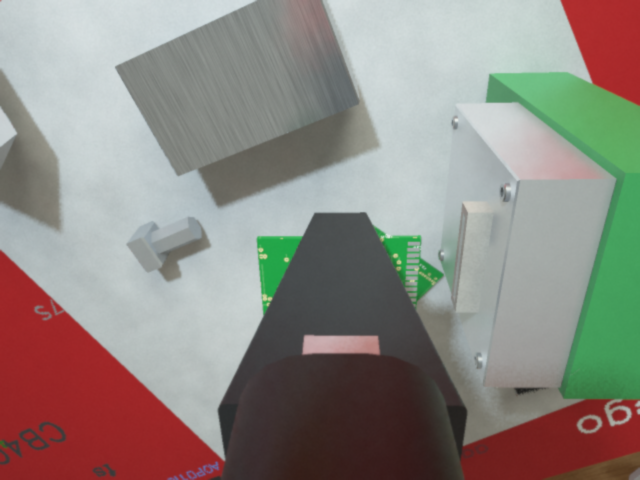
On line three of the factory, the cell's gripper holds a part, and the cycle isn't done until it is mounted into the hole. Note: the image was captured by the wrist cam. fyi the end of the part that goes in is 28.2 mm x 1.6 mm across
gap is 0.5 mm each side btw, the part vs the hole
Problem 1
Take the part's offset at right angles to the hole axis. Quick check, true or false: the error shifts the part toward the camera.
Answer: False

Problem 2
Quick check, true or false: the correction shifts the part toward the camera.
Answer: True

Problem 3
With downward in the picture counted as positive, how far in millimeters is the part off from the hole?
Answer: +5.5 mm
